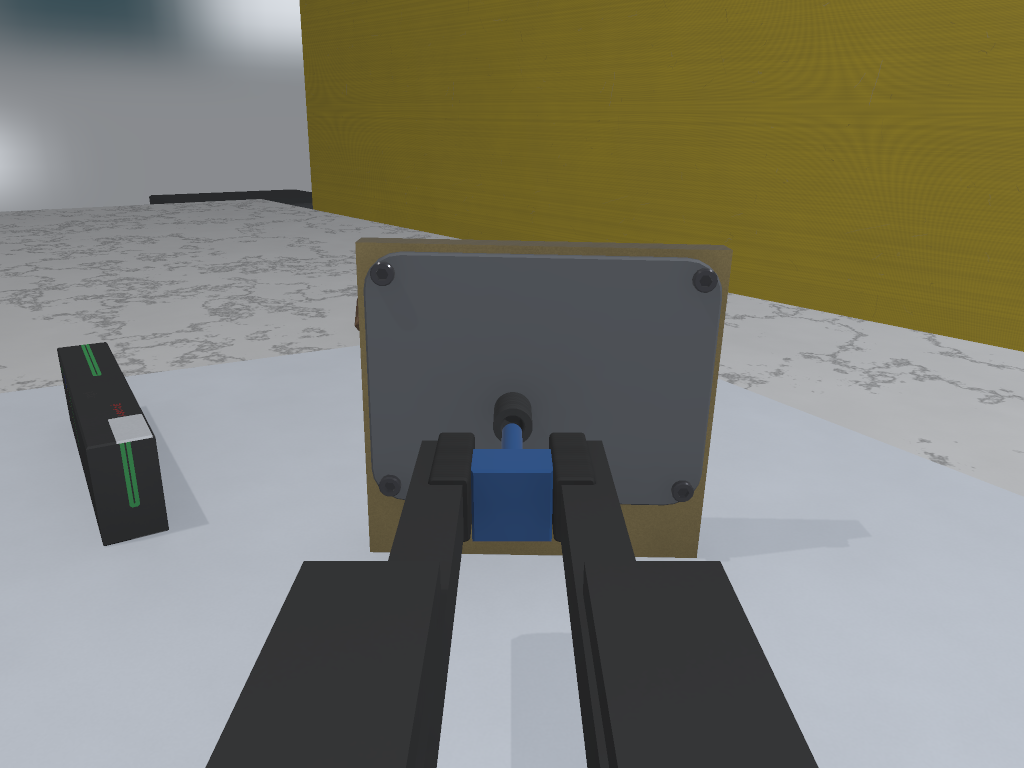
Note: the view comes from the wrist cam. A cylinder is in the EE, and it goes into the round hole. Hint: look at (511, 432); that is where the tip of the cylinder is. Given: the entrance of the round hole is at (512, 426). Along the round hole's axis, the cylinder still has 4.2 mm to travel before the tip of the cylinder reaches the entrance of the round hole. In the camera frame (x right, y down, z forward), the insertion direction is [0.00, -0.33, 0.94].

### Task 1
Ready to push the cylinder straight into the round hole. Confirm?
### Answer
Yes. It's lined up and straight, so slide it straight in.
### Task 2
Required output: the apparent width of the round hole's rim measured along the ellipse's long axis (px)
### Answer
22
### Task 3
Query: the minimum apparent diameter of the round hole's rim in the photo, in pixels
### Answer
20
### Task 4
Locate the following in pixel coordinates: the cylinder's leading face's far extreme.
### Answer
(512, 442)
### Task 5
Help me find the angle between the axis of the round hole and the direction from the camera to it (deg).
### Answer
22
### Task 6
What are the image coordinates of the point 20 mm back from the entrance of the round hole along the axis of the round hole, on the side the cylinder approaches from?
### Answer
(512, 458)
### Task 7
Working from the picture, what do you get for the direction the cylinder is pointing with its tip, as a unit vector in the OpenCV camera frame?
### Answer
[0.00, -0.33, 0.94]
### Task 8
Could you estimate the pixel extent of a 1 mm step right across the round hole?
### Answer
3.7
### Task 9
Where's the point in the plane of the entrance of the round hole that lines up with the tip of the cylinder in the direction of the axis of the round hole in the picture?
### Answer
(511, 426)
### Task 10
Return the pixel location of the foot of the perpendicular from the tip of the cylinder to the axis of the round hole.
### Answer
(512, 433)
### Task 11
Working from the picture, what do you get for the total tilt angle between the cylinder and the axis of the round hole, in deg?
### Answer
0
